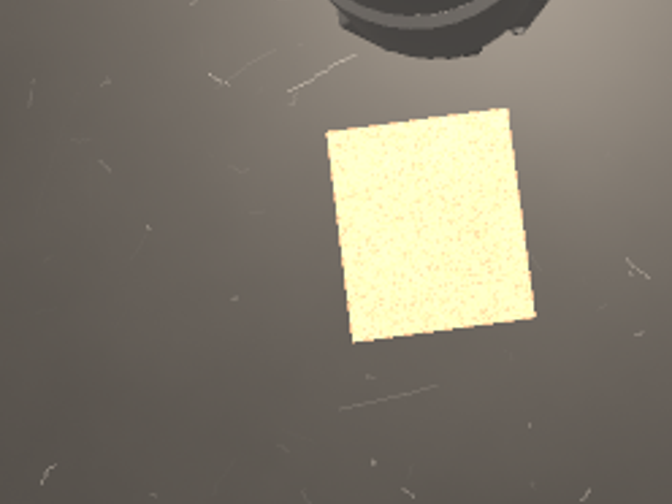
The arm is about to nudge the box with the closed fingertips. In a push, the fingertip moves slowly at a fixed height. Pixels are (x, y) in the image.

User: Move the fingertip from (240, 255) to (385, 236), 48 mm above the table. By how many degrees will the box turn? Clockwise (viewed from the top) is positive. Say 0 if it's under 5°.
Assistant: 0
